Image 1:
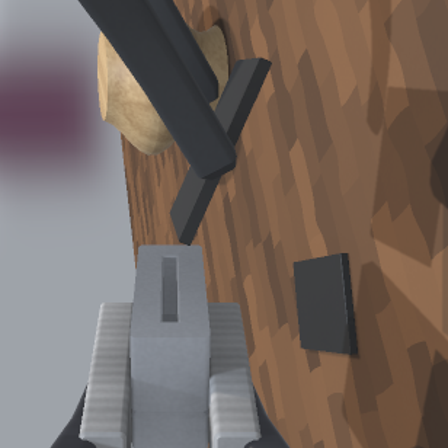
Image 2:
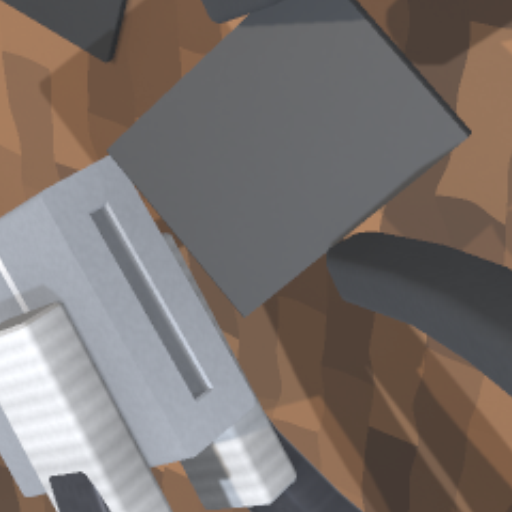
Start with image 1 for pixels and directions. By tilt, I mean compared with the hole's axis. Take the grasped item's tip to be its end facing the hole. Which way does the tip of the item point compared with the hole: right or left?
Left

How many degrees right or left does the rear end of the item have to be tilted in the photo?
23.4° left.

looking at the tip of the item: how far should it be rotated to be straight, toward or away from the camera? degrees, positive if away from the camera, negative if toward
+12.6°

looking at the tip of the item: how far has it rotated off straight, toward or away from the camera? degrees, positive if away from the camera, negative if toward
-12.6°

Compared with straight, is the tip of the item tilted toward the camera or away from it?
The tip is tilted 12.6° toward the camera.

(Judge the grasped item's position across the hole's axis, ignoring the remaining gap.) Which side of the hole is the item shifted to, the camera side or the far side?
The far side, 5.7 mm.

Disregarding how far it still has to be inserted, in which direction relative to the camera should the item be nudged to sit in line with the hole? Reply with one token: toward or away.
toward

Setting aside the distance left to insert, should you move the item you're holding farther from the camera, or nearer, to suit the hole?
Nearer

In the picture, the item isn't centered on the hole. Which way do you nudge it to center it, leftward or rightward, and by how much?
Leftward, 1.5 mm
